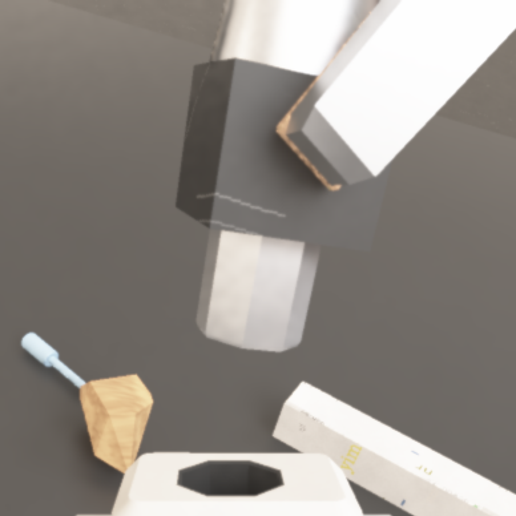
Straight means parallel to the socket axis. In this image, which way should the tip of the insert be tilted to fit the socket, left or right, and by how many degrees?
Right, 9 degrees
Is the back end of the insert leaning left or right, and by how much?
Right, 9°
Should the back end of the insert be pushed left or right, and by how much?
Left, 9°
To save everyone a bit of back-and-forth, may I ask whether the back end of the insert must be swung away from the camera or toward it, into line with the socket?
Away
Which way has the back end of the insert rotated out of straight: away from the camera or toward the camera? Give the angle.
Toward the camera, 4°
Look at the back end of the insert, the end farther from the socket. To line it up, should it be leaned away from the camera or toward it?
Away
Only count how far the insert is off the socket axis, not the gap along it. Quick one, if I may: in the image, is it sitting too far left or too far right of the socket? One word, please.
right
